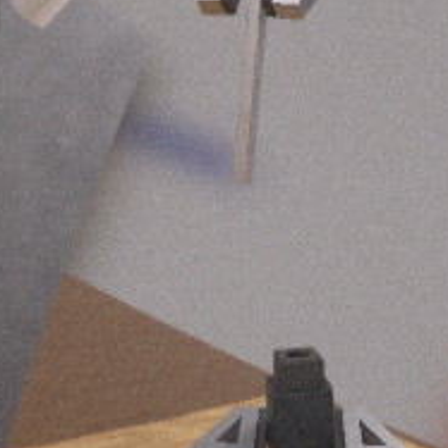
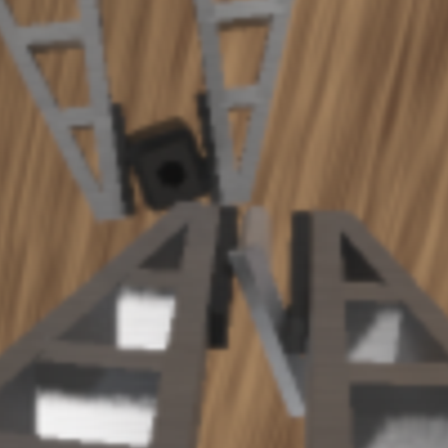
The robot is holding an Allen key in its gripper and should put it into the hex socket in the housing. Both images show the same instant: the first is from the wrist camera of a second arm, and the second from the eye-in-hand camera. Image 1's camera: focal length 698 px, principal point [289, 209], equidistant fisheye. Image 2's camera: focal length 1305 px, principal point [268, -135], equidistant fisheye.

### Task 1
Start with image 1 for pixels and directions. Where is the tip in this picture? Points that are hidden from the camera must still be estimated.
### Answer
[242, 183]
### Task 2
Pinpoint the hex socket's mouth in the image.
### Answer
[297, 353]
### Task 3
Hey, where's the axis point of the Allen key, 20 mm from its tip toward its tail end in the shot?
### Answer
[252, 68]
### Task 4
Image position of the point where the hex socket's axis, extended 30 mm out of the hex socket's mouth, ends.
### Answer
[294, 183]
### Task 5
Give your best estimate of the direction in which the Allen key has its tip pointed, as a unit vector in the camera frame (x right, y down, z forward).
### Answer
[-0.09, 0.98, 0.16]
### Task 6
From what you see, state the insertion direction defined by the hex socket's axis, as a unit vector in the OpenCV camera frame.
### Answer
[0.02, 1.00, 0.08]
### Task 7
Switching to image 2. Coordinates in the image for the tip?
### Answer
[256, 218]
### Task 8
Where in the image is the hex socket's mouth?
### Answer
[171, 174]
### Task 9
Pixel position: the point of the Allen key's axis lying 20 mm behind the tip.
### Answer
[254, 237]
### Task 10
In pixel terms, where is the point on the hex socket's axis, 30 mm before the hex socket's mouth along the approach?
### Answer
[182, 204]
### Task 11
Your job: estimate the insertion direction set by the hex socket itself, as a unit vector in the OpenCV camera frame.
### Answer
[-0.12, 0.11, 0.99]
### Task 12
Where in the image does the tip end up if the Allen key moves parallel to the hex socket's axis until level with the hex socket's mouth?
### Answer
[234, 186]
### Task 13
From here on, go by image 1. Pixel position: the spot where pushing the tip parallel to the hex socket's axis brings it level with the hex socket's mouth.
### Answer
[248, 349]
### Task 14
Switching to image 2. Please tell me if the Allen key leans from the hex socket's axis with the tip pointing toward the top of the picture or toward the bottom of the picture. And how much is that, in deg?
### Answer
3° down
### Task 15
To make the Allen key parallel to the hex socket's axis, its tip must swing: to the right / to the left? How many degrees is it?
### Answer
7° left
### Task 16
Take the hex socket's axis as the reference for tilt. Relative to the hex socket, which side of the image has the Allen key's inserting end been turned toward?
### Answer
Right
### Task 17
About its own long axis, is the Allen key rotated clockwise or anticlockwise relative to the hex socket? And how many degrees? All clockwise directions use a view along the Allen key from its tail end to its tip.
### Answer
Unclear from this view: probably between 13° clockwise and 31° anticlockwise. I'd look again from closer, or from another side.
